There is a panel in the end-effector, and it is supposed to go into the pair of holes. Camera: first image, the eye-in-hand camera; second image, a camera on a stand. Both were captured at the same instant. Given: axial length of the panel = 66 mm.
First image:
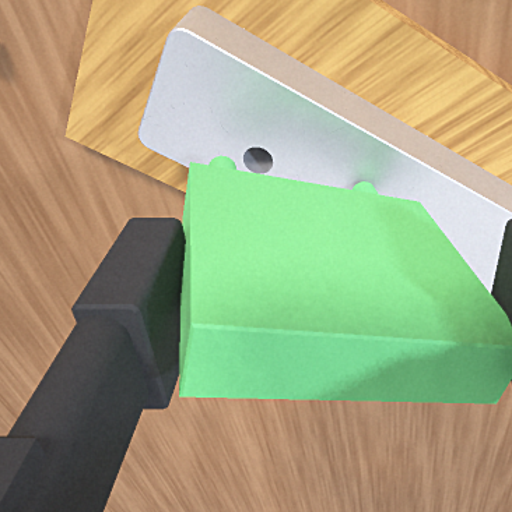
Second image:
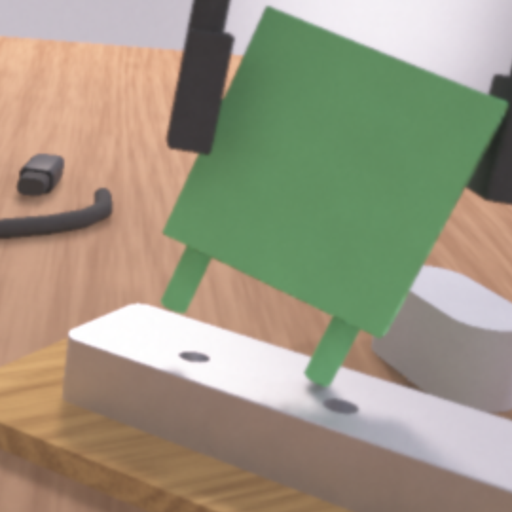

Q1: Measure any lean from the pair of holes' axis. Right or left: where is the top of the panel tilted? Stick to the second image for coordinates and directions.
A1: right

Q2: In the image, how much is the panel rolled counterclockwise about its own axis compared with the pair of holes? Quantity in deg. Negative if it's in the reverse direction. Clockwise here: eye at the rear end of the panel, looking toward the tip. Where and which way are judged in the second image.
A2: 12

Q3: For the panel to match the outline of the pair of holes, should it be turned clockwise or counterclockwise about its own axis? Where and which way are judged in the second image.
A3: Clockwise

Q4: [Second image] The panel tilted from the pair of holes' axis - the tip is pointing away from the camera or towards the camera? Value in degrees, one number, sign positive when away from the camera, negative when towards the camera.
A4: -9

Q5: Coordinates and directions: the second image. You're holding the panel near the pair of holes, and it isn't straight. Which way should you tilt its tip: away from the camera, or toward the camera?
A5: away

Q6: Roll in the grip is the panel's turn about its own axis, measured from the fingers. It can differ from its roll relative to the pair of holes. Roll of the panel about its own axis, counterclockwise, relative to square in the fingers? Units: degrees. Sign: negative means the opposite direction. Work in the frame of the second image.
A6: -17

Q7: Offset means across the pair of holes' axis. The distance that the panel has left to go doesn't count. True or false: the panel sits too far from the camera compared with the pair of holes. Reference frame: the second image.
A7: True

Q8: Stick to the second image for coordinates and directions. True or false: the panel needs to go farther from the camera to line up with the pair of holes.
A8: False
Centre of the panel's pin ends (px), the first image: (295, 180)
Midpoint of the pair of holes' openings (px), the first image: (320, 192)
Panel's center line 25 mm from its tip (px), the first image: (315, 231)
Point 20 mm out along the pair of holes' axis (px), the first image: (312, 240)
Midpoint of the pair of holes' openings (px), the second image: (264, 380)
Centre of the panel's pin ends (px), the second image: (242, 344)
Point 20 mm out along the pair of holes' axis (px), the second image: (280, 293)
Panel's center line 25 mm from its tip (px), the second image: (294, 240)
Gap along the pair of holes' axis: 5 mm
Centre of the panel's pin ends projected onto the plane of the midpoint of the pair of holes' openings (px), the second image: (239, 366)
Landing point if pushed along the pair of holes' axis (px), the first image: (298, 169)

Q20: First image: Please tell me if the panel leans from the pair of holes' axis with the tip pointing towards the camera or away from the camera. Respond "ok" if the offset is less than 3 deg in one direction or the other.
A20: Away
